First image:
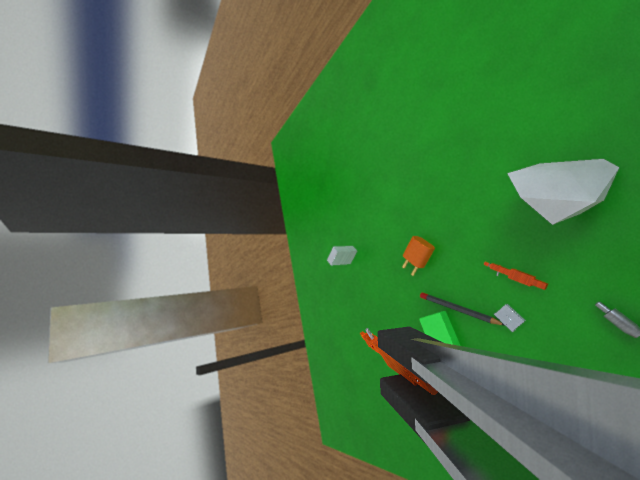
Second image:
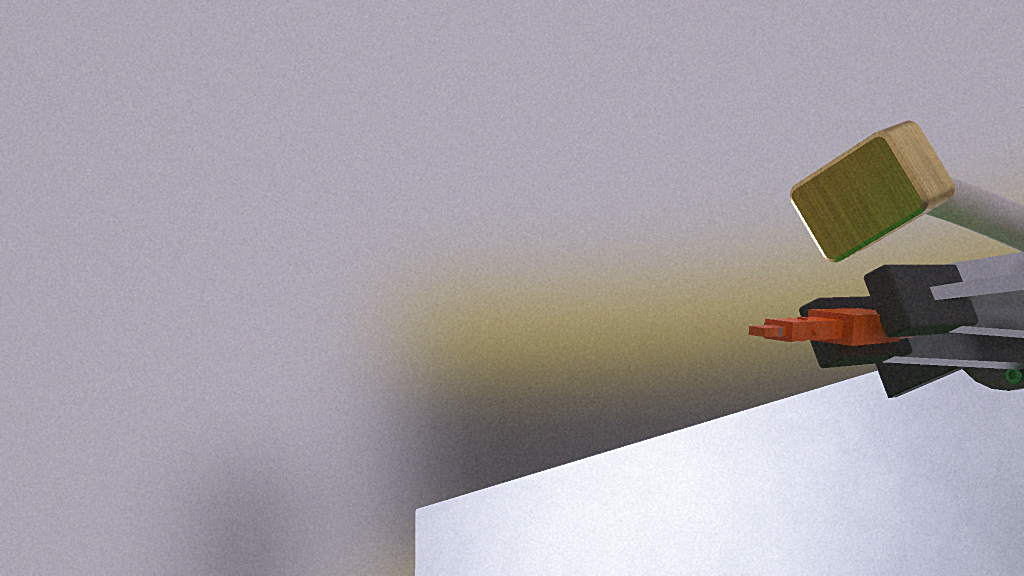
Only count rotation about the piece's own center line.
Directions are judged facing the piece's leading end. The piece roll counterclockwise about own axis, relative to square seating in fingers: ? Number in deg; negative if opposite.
-29
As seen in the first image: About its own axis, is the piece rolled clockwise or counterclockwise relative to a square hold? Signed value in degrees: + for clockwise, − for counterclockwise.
-29
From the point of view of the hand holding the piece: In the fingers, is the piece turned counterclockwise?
Yes
